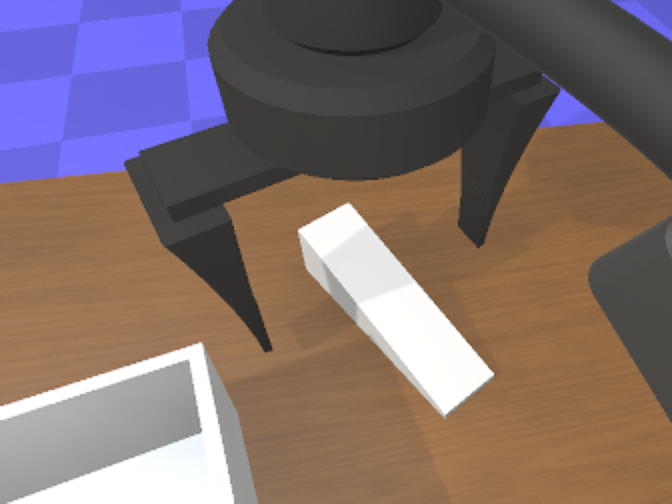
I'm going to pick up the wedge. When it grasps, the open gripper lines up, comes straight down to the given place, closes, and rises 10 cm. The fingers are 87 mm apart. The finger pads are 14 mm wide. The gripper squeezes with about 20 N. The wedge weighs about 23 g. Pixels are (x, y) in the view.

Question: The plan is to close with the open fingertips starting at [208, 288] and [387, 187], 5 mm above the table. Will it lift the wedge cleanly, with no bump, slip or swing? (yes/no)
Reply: no
